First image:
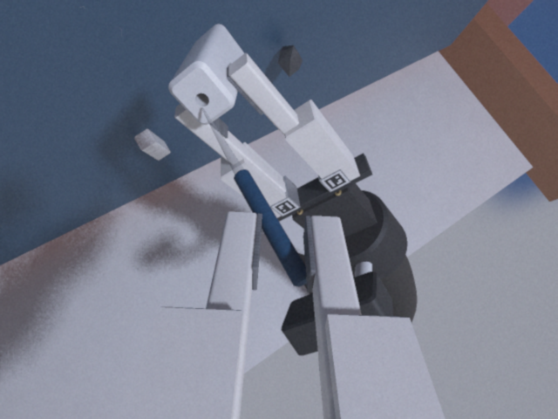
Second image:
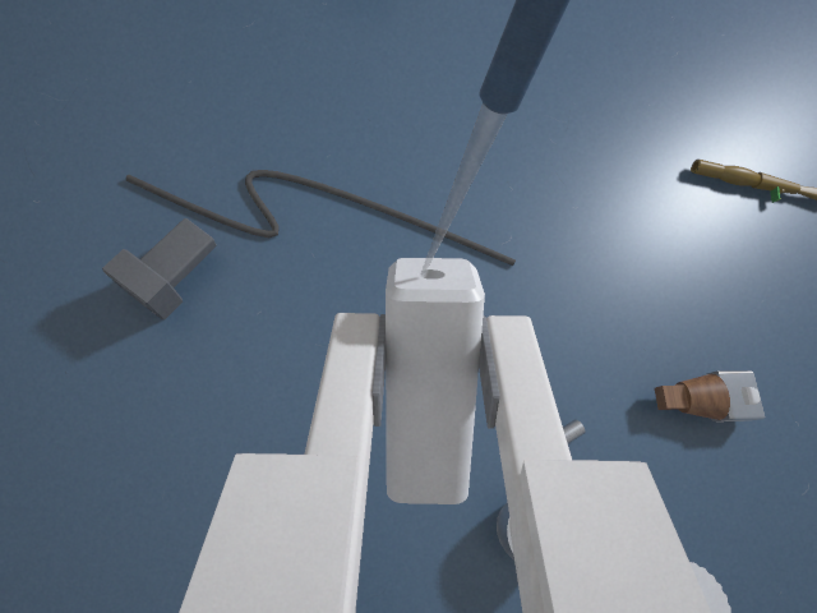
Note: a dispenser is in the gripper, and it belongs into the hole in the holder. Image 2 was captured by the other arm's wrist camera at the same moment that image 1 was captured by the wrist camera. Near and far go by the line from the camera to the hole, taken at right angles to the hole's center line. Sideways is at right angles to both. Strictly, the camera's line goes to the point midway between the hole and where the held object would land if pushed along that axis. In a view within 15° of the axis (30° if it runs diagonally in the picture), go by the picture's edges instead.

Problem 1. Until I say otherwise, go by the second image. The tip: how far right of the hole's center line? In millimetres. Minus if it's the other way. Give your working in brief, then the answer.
Tip at [422, 273], hole at [431, 274]
Gap along the axis ≈ 1.2 mm
Pushed straight in, it lands at [422, 278]
Its miss has a component of 9.0 px left
Scale that way ≈ 3.82 px/mm
Offset = 9.0 / 3.82 = 2.4 mm
Final answer: -2.4
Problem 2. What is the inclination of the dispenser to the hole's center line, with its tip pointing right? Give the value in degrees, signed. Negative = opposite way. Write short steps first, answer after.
Tip at [422, 273]
50 mm back along its center line: [499, 99]
If it were straight, that would be at [428, 57]
The difference has a component of 66.7 px right
At about 5.05 px/mm, that's 66.7 / 5.05 = 13.2 mm
Its rear end leans asin(13.2 / 50) = 15° that way, so its tip points left
Final answer: -15
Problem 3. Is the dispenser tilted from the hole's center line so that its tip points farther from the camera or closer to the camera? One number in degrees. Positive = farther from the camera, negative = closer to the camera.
28
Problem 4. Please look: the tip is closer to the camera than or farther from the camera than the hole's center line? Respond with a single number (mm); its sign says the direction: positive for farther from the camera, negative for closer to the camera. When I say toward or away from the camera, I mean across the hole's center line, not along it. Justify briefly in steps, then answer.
The second image: tip at [422, 273], hole at [431, 274]
The first image: tip at [202, 107], hole at [202, 99]
Let g be the gap along the axis, d the offset away from the second image's camera, and s the offset to the right in the second image
s ≈ -2.4 mm
In the second image it looks 0.0 mm out along the axis: 0.94 g + 0.35 d = 0.0
In the first image it looks 1.5 mm across the axis (right is positive): -0.89 d + 0.46 s = 1.5
Solving: g = 1.1 mm, d = -2.9 mm
Final answer: -2.9
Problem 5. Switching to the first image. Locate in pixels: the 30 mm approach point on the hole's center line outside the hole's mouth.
[190, 129]
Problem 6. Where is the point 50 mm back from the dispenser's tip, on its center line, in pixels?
[241, 175]
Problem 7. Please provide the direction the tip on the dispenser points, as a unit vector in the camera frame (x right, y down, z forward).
[-0.46, -0.75, 0.48]
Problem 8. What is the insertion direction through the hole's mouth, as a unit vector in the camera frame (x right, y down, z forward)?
[0.01, -0.67, 0.74]
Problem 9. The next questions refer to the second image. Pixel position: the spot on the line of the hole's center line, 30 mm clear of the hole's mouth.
[435, 156]
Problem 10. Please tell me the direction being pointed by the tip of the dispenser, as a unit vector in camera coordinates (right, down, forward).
[-0.25, 0.58, 0.77]
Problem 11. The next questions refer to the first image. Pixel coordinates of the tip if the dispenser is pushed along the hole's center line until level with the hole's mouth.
[202, 106]
